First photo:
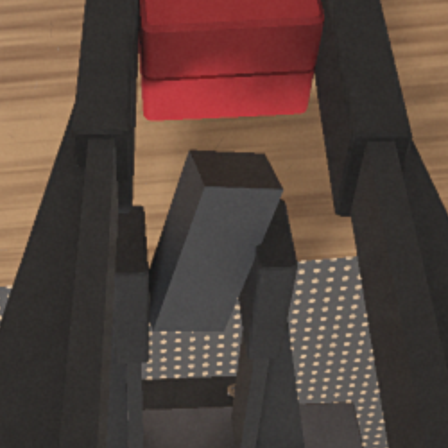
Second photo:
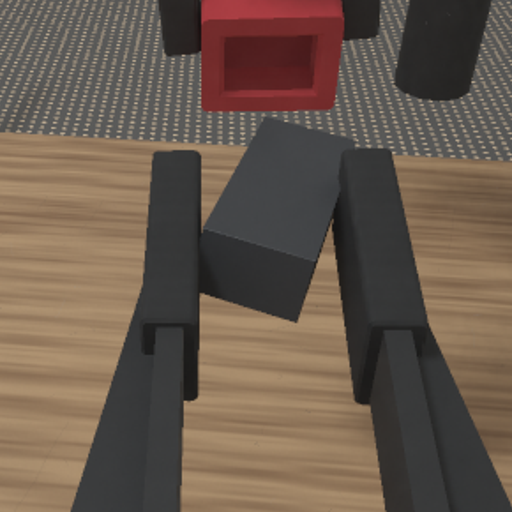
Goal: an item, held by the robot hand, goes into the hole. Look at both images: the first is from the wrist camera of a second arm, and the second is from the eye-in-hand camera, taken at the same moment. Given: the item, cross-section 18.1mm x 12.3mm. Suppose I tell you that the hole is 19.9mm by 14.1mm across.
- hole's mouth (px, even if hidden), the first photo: (218, 68)
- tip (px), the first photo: (236, 169)
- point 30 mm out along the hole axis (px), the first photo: (211, 161)
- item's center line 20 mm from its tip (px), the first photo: (210, 236)
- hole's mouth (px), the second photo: (269, 66)
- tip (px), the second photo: (302, 156)
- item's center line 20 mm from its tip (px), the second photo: (282, 202)
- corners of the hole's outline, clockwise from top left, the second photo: (224, 40), (318, 38), (312, 92), (223, 93)
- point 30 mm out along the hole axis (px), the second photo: (275, 154)
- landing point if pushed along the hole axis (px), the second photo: (293, 62)
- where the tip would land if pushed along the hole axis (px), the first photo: (246, 70)
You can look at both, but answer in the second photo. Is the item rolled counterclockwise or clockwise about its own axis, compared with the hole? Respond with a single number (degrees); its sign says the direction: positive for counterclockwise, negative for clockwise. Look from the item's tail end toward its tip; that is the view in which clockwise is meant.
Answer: -8
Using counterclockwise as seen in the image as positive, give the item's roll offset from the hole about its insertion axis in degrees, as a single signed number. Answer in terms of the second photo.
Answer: -8
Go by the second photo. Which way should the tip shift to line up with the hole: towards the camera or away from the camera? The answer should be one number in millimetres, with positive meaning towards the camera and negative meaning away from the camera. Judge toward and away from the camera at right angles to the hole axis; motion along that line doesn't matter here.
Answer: -0.3
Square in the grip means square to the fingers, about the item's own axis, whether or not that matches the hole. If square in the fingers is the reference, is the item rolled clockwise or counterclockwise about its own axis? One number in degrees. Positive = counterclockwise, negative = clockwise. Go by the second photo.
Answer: -10
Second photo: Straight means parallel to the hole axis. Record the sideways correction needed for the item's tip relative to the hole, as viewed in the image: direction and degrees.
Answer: Left, 13°
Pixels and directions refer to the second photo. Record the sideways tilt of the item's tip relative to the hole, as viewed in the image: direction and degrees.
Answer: Right, 13°
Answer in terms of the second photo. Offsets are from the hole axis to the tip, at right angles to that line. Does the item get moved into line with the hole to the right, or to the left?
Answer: left
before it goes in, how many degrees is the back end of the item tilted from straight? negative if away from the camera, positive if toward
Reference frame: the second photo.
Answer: +17°
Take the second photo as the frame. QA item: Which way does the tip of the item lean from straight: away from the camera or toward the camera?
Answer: The tip leans 17° away from the camera.
